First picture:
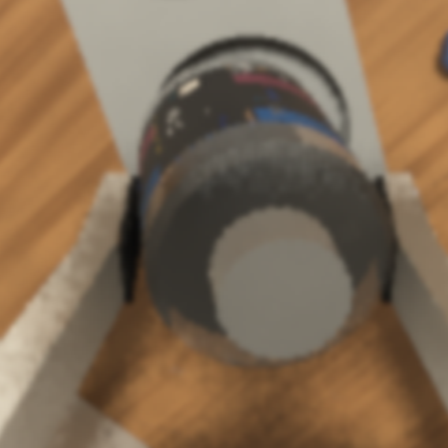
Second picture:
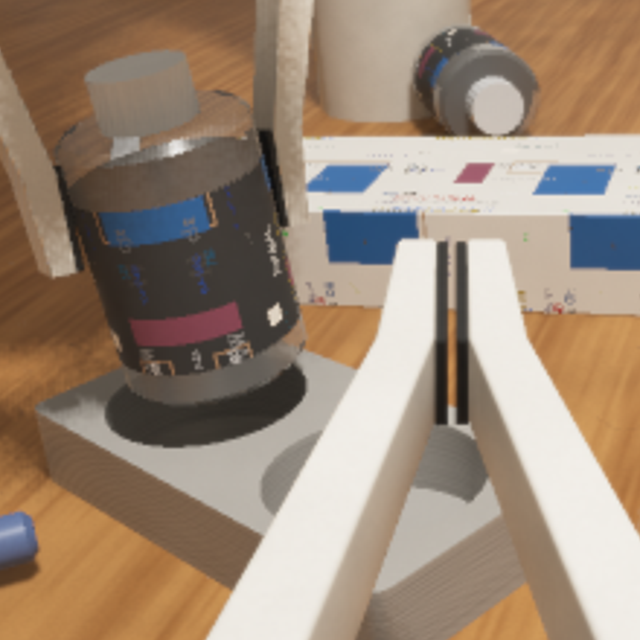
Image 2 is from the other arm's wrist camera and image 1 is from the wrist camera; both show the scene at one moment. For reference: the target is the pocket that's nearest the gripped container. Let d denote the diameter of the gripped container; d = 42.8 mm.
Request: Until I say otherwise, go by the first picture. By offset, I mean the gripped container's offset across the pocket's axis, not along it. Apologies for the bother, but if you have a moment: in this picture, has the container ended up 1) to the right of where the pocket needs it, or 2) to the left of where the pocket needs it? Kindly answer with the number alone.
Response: 2
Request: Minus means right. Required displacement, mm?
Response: -4.3 mm
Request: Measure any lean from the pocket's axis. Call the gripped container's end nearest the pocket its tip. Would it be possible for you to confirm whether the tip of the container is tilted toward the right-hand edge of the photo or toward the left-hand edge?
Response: It is tilted toward the left-hand edge.
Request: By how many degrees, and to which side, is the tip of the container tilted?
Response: 6° to the left
